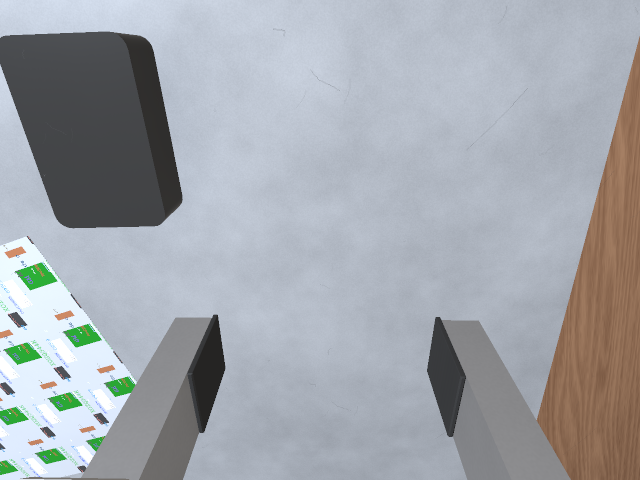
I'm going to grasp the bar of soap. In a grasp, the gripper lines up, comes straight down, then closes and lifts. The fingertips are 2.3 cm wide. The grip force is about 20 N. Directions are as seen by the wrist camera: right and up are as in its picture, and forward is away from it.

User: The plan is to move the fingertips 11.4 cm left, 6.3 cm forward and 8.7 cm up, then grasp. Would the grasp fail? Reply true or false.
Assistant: false
